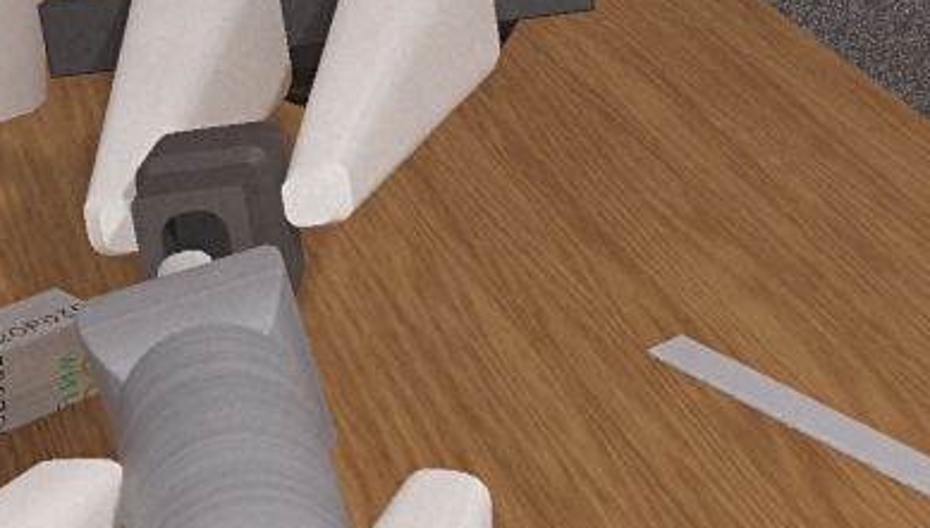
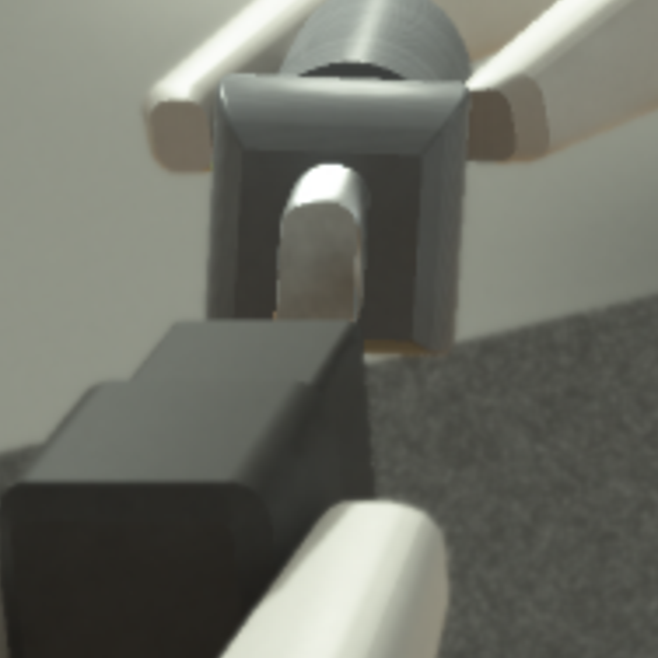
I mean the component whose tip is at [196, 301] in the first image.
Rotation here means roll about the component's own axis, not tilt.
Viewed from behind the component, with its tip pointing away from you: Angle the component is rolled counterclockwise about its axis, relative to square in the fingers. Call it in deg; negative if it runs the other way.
10.8
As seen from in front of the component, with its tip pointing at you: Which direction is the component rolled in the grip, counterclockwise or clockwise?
clockwise
